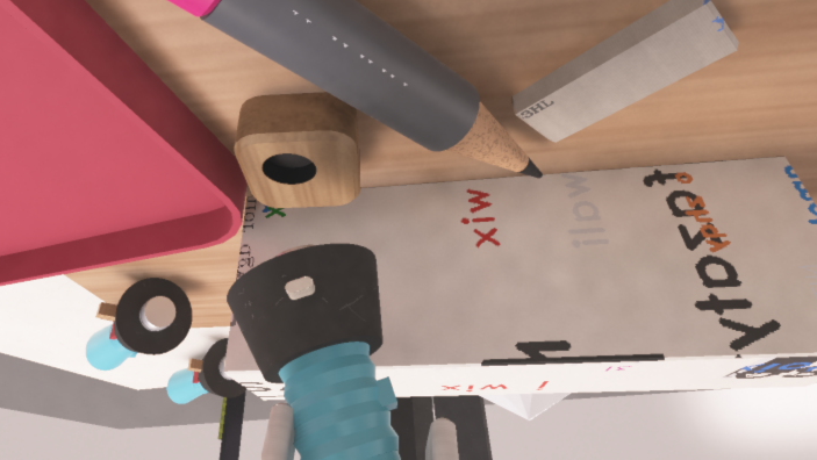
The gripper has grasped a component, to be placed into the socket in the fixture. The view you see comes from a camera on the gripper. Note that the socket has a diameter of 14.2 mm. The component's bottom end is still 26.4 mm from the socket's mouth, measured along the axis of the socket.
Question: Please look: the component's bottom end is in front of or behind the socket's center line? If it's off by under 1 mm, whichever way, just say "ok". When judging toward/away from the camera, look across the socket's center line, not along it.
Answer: in front
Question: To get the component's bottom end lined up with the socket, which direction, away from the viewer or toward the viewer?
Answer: away
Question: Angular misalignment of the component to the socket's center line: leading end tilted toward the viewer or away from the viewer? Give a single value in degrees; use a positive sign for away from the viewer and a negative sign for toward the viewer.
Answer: 2
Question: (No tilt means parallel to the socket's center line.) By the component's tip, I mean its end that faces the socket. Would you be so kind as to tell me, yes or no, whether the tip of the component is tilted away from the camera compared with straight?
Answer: Yes
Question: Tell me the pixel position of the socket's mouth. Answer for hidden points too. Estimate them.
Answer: (289, 169)
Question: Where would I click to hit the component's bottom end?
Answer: (297, 259)
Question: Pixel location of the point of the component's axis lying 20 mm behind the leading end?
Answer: (321, 347)
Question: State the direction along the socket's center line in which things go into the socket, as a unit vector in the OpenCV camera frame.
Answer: [0.00, -0.82, 0.57]
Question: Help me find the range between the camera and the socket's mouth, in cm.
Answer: 12.9 cm
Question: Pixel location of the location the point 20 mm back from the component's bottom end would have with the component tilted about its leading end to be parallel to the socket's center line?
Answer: (292, 351)
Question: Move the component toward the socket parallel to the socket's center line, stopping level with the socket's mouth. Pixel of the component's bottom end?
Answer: (303, 164)
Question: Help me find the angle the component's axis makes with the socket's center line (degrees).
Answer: 17
